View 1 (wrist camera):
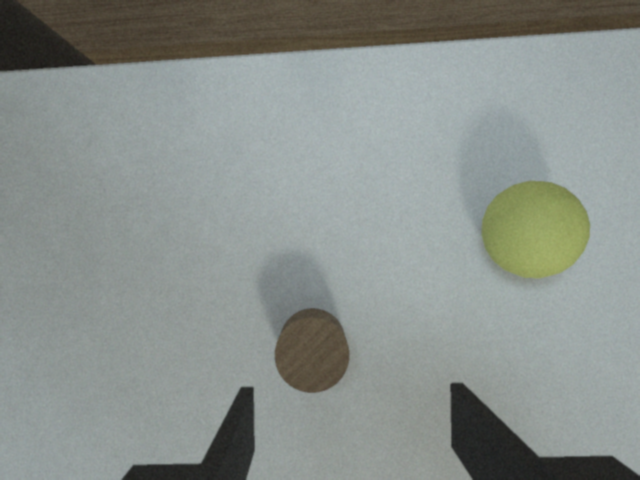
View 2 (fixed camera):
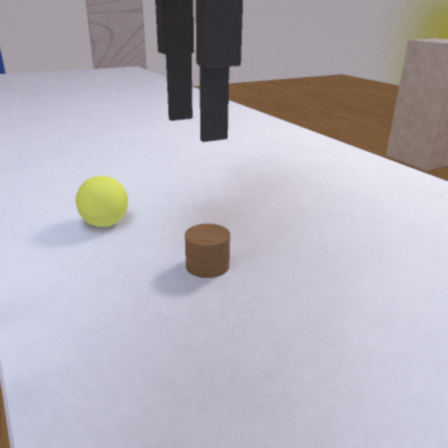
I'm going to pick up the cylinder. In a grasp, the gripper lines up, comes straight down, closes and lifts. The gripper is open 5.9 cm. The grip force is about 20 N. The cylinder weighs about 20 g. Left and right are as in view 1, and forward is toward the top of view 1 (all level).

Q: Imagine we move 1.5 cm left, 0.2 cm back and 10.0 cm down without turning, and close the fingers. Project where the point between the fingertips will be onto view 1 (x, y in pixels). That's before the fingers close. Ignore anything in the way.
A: [309, 344]

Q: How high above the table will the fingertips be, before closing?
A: 1.4 cm

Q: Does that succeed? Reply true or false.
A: true

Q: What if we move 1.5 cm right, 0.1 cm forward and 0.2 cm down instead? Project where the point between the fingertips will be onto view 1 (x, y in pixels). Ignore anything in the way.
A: [400, 408]
